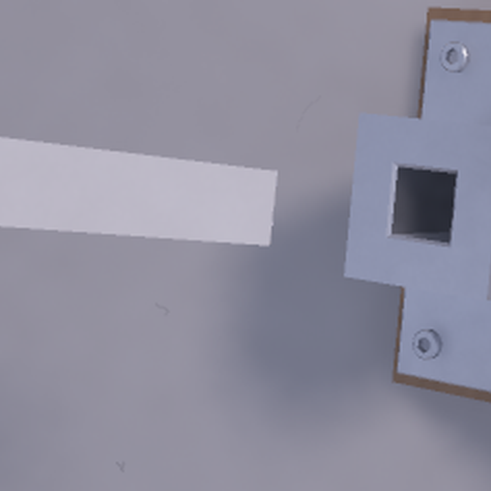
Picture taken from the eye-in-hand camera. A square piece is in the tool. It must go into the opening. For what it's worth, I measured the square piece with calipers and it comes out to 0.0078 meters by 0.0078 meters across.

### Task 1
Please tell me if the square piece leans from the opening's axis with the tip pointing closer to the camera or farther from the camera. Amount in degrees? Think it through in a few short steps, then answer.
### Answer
Tip at (252, 206)
20 mm back along its center line: (80, 189)
If it were straight, that would be at (115, 206)
The difference has a component of 40.6 px farther from the camera
At about 7.81 px/mm, that's 40.6 / 7.81 = 5.2 mm
Its back end leans asin(5.2 / 20) = 15° that way, so its tip points closer to the camera
Answer: Closer, 15°
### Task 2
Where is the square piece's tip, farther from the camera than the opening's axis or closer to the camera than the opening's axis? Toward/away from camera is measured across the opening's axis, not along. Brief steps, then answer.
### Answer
Tip at (252, 206), opening at (421, 204)
Gap along the axis ≈ 32.7 mm
Pushed straight in, it lands at (416, 205)
Its miss has a component of 5.2 px farther from the camera
Scale that way ≈ 6.63 px/mm
Offset = 5.2 / 6.63 = 0.8 mm
Answer: Farther
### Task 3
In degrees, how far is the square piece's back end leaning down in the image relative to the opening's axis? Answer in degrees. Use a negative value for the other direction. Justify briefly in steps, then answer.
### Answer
Tip at (252, 206)
20 mm back along its center line: (80, 189)
If it were straight, that would be at (115, 206)
The difference has a component of 17.9 px up in the image
At about 10.6 px/mm, that's 17.9 / 10.6 = 1.7 mm
Its back end leans asin(1.7 / 20) = 5° that way, so its tip points down in the image
Answer: -5
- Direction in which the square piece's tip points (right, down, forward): [0.68, 0.07, 0.73]
